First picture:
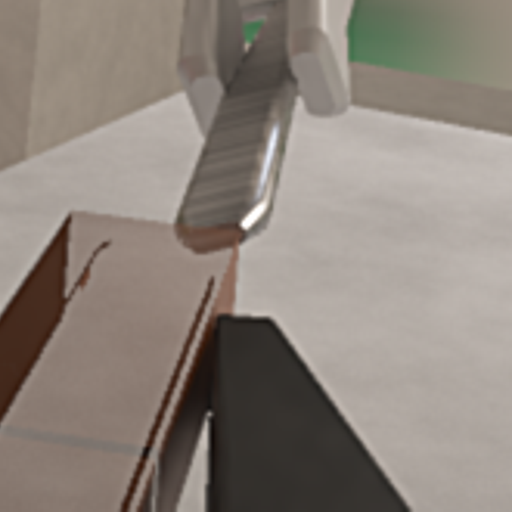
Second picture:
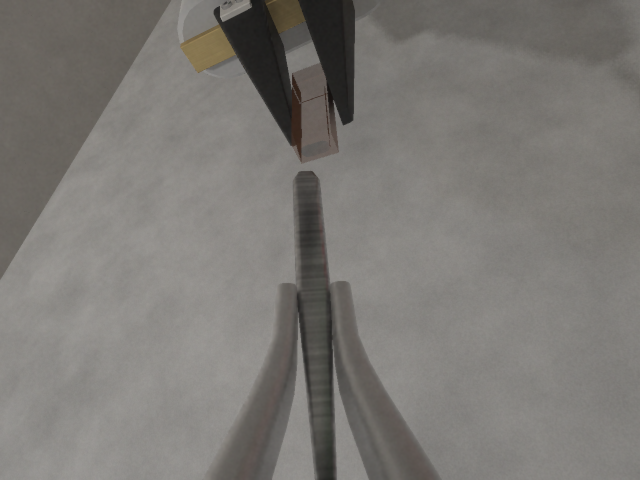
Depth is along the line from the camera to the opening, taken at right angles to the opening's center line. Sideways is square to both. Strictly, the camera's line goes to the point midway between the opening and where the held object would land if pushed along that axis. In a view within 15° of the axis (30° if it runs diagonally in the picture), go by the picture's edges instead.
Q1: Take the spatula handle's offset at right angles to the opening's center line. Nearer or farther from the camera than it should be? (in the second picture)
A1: farther
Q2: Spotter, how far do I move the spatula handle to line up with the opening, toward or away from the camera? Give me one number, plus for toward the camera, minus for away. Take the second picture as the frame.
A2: +2 mm
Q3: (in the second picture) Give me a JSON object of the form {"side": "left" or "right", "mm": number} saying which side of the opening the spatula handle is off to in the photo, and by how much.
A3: {"side": "left", "mm": 4}
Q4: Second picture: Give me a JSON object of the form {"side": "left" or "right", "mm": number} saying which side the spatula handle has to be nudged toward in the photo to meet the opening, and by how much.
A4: {"side": "right", "mm": 4}
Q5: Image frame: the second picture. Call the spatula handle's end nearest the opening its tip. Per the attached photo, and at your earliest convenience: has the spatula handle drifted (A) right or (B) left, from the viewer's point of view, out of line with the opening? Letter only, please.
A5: B
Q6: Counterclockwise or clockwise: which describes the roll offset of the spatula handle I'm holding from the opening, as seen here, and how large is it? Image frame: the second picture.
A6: Clockwise, 19.7°.
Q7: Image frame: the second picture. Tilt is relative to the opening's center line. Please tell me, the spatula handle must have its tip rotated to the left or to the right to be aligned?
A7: To the right.
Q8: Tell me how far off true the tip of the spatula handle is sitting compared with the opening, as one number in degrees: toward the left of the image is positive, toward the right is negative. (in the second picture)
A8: 1.8°
